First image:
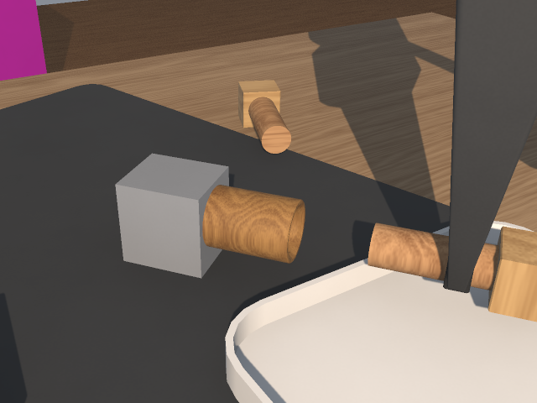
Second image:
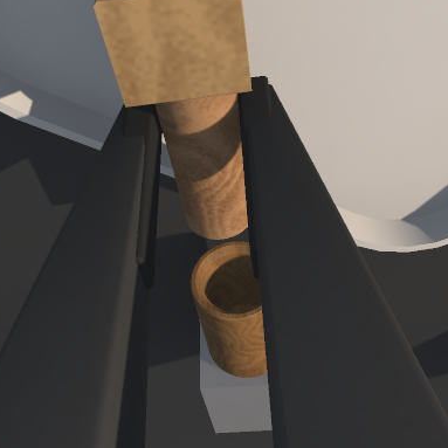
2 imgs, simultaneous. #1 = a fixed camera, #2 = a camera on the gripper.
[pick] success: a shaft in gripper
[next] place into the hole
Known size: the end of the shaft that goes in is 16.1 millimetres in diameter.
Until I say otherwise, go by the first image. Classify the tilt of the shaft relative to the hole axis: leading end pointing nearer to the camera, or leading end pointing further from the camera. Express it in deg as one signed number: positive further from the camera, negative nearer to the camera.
0
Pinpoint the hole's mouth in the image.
(296, 231)
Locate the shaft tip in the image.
(372, 244)
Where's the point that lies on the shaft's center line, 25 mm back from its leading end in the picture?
(441, 257)
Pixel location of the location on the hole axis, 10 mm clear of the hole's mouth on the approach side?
(322, 236)
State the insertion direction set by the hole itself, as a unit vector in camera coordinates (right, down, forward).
[-0.95, -0.17, 0.27]
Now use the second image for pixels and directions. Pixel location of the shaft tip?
(220, 211)
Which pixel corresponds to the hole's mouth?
(235, 277)
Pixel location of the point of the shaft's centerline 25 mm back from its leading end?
(203, 134)
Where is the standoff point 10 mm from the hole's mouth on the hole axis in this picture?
(231, 256)
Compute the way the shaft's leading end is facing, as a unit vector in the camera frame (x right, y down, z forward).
[0.17, 0.71, 0.69]
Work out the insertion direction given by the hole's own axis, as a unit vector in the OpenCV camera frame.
[0.16, 0.70, 0.69]
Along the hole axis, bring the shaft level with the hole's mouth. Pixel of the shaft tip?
(233, 280)
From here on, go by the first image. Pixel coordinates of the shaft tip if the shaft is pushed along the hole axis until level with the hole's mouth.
(296, 229)
